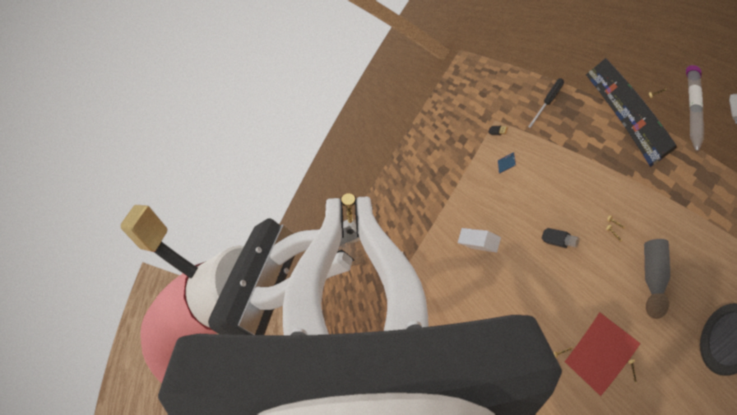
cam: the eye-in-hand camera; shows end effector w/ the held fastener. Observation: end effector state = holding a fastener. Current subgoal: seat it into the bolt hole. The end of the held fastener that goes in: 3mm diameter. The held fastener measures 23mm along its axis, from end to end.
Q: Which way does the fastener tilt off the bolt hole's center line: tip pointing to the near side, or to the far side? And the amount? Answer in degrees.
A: far side, 12 degrees

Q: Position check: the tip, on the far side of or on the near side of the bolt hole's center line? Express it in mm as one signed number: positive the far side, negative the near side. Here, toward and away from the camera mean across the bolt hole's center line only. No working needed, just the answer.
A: 2.1

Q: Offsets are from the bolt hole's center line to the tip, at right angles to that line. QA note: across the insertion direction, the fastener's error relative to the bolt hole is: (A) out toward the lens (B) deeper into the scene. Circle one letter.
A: B

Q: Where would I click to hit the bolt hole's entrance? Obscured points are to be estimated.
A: [350, 230]

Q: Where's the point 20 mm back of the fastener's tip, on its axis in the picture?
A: [348, 202]

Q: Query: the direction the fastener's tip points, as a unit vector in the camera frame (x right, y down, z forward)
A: [0.00, 0.54, 0.84]

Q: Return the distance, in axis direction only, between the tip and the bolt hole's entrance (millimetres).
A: 6.2 mm

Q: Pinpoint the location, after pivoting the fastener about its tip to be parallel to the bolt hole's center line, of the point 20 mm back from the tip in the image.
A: [349, 196]

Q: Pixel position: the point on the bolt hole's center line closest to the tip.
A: [350, 223]

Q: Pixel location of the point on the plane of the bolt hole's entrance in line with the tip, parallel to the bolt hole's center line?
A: [350, 228]
